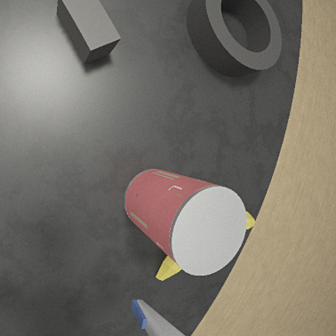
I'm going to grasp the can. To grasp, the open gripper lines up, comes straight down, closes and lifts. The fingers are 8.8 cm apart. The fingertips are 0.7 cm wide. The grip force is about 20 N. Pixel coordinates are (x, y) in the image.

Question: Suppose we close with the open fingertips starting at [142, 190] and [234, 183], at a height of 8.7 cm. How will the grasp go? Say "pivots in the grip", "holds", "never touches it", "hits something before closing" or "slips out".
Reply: slips out
